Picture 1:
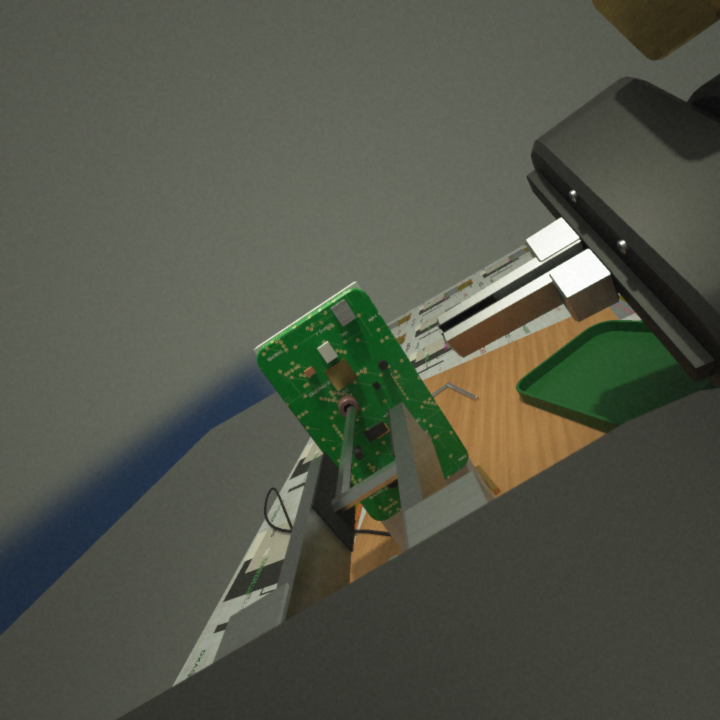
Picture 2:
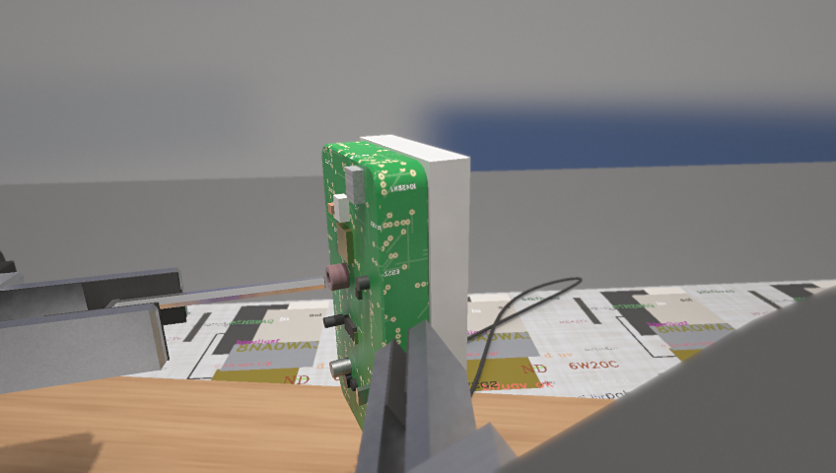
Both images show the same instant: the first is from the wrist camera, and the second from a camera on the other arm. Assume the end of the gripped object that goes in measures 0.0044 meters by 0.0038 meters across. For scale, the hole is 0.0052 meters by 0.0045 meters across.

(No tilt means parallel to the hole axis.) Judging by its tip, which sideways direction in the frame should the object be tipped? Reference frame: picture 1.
Left
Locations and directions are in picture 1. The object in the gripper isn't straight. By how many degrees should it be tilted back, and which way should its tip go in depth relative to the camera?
3°, tip away from the camera
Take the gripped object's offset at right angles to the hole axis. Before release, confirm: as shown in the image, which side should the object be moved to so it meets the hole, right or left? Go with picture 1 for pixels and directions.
Left
